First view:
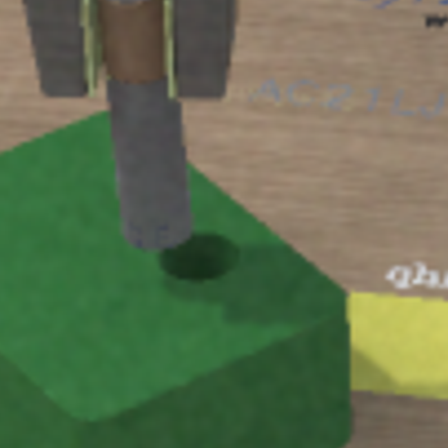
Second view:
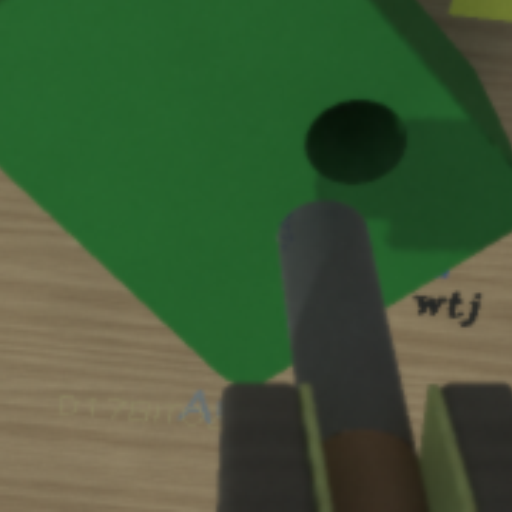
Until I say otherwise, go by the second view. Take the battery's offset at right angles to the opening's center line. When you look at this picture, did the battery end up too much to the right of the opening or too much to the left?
left

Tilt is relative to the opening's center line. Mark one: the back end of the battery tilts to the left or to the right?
left

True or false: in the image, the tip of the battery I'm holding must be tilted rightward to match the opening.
False

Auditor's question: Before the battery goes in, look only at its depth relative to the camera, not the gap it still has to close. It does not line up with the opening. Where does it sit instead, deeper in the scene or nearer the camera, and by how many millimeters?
Deeper in the scene, 4.5 mm

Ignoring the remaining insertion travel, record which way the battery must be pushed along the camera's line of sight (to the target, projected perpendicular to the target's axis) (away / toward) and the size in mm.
Toward, 4.5 mm
